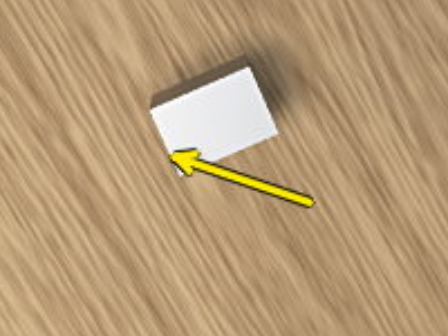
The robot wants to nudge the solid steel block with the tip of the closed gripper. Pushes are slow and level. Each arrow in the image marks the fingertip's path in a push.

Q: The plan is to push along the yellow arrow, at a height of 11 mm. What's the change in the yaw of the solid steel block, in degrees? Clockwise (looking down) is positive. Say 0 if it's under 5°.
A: 29

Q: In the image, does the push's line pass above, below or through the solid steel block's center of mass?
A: Below it

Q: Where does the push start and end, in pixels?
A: From [309, 202] to [175, 156]
